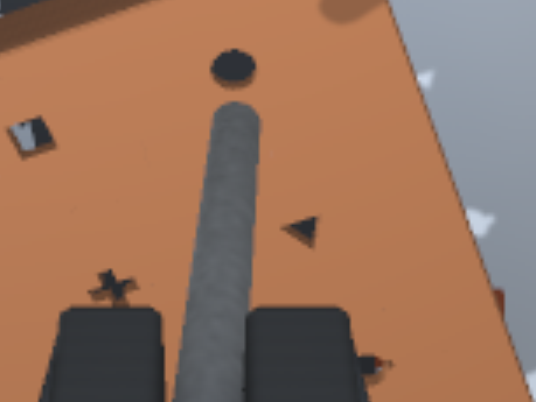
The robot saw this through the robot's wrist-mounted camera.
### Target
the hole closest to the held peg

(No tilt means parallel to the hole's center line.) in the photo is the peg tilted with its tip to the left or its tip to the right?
right
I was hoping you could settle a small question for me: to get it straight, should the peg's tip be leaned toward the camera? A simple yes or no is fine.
Yes
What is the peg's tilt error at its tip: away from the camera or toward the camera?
The tip is off by 2° away from the camera.
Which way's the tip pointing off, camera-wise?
Away from the camera.
